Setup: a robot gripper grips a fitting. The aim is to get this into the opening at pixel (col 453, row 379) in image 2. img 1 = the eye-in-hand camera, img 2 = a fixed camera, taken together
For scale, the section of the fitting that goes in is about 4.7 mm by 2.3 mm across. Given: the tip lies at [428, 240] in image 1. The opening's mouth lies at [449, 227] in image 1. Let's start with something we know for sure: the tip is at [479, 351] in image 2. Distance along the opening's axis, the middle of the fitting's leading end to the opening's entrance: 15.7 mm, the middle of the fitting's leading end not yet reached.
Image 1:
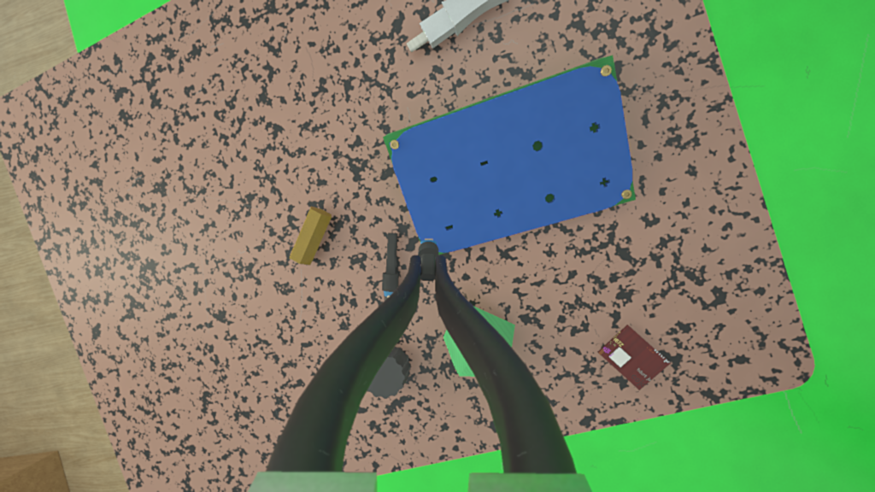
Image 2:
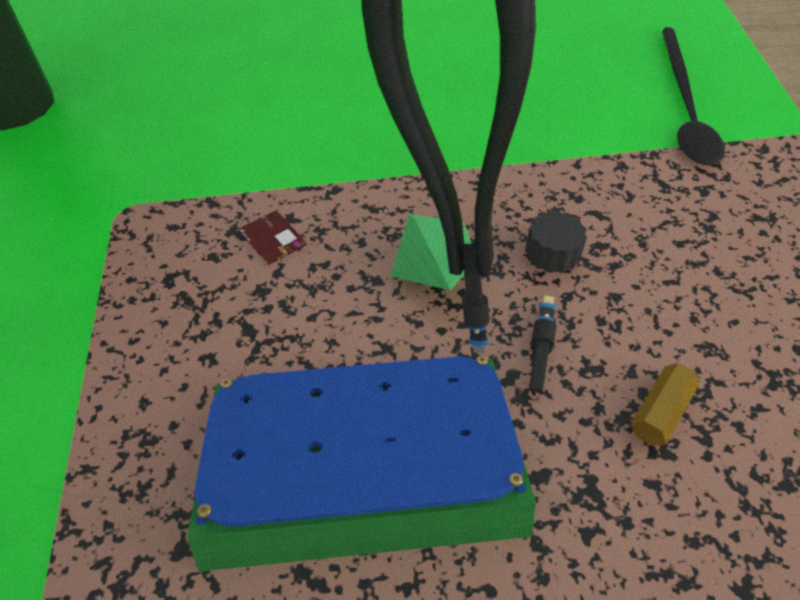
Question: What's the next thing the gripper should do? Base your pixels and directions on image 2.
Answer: Tilt the fitting's back end 6° right, pivoting on its tip. Turn it 20° counterclockwise, as seen from its back end. Move the fitting 10.9 mm left and 2.2 mm to the near side. Then guide it straight in.
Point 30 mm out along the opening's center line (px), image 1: [445, 243]
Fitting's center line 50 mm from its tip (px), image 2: [470, 254]
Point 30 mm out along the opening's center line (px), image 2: [454, 327]
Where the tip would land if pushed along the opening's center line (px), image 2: [478, 377]
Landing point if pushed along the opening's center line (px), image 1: [431, 232]
